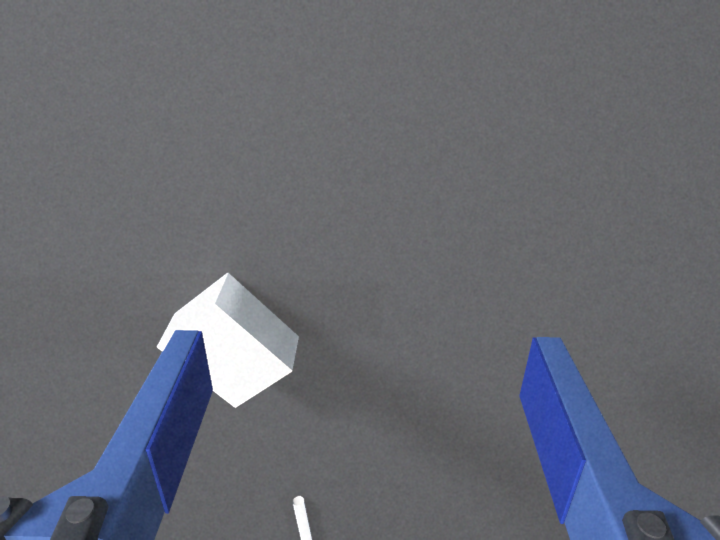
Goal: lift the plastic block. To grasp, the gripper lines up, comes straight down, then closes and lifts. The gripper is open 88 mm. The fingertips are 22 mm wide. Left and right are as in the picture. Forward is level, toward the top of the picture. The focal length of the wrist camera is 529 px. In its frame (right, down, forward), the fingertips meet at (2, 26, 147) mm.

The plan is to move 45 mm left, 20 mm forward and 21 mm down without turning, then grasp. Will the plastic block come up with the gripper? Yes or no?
No

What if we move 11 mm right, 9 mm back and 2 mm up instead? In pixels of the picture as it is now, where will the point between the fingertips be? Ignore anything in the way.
(405, 393)

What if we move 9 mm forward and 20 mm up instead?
(365, 391)
